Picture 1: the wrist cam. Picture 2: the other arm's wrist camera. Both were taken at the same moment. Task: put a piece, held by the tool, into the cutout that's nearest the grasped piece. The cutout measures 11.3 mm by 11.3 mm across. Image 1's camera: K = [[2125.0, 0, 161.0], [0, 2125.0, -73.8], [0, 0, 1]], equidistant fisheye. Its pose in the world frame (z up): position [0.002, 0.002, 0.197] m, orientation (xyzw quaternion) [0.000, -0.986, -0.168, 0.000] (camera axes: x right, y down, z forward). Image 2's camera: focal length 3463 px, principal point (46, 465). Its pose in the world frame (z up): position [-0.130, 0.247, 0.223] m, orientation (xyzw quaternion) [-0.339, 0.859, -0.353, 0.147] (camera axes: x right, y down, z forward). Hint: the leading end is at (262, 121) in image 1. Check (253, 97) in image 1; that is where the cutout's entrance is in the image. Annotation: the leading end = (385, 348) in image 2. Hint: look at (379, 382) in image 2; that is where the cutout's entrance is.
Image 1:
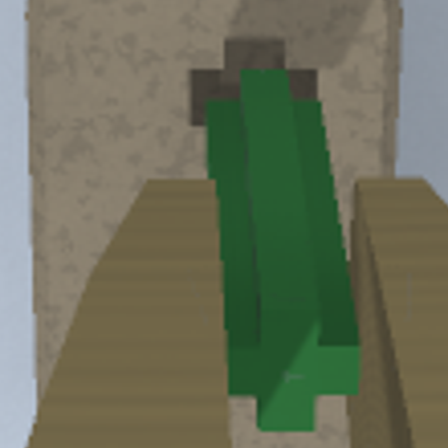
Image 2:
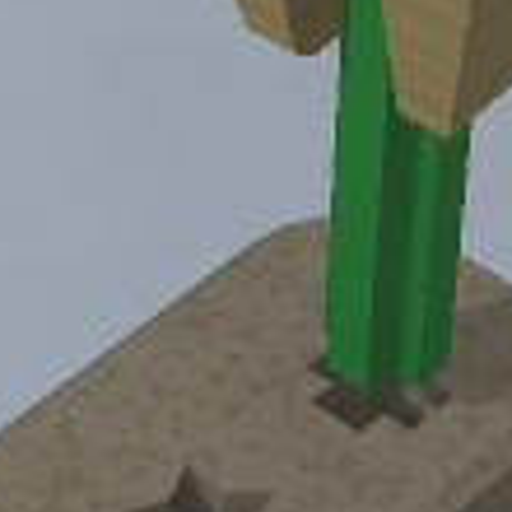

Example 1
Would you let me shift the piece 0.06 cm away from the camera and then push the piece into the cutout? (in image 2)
Yes. It's already straight, so go ahead.
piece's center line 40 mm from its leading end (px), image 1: (286, 356)
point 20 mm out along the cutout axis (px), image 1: (263, 198)
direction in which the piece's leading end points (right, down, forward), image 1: [0.00, -0.33, 0.94]
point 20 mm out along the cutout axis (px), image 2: (393, 197)
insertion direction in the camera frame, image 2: [0.01, 0.71, 0.71]
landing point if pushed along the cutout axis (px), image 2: (382, 387)
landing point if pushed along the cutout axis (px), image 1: (260, 100)
